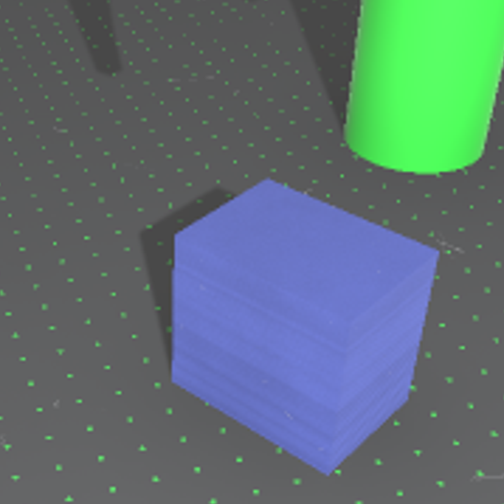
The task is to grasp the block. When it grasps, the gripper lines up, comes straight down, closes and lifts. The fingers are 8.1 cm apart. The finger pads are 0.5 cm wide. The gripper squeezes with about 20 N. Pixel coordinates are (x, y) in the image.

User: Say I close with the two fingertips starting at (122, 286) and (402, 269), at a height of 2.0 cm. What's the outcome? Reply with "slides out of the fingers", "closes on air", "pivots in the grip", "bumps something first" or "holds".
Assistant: slides out of the fingers
